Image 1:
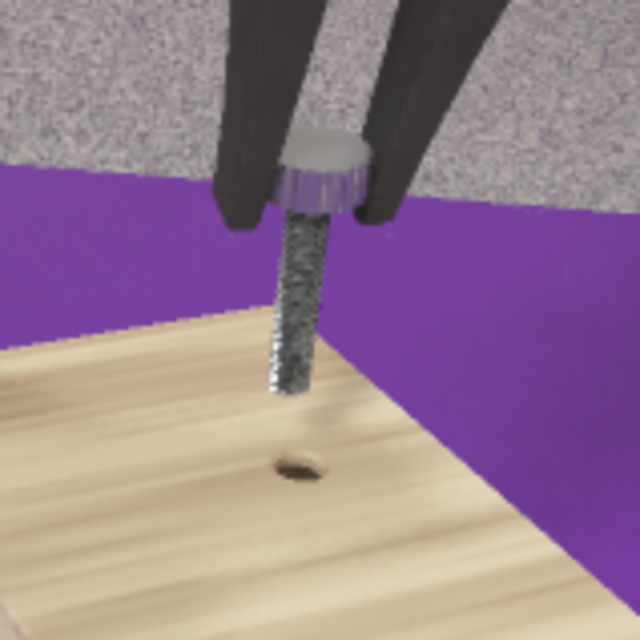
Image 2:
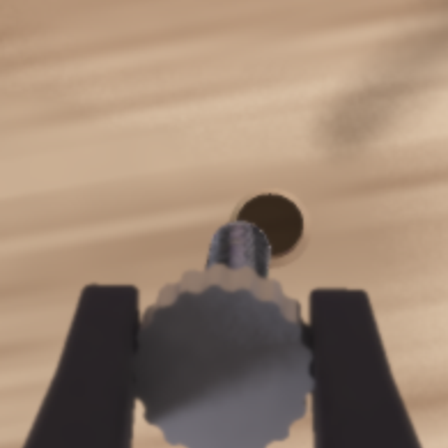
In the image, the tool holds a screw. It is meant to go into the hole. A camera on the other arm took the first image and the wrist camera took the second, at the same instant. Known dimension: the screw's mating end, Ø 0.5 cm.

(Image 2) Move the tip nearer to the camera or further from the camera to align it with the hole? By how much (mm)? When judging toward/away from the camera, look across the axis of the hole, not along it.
further, 1.2 mm

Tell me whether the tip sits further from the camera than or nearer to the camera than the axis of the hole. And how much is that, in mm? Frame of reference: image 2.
nearer, 1.2 mm

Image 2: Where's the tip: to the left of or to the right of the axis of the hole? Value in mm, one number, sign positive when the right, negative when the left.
-2.6

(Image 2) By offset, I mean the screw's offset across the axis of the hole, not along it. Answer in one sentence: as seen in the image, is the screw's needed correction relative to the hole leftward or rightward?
Its needed correction is rightward.

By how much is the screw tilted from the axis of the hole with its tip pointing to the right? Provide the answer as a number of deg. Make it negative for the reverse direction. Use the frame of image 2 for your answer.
3

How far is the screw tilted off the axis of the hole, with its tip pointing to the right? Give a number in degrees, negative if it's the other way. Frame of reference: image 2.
3
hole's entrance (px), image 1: (299, 464)
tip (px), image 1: (288, 386)
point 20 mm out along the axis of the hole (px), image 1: (326, 310)
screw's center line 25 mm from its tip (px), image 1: (311, 179)
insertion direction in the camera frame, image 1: [-0.09, 0.78, 0.62]
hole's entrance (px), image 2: (270, 228)
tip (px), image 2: (240, 249)
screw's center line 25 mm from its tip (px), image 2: (224, 355)
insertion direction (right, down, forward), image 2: [0.08, -0.18, 0.98]
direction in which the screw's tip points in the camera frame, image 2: [0.13, -0.18, 0.98]
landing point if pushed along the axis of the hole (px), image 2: (239, 216)
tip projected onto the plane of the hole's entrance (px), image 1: (275, 461)
